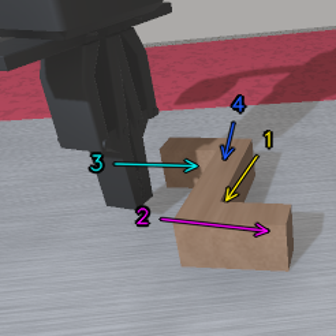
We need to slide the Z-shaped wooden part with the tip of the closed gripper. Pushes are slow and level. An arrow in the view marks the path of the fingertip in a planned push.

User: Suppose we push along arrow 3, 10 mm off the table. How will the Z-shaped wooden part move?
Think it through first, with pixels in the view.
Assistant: The push goes from (114, 163) to (196, 166).
In the view, it goes mostly right.
The center of mass is at (220, 194). Projected to the push's height, it's at (221, 200).
The push's line passes above the center of mass.
Pushing right, above the center of mass, turns it clockwise.
Answer: It slides, and turns clockwise by about 15° (seen from above).
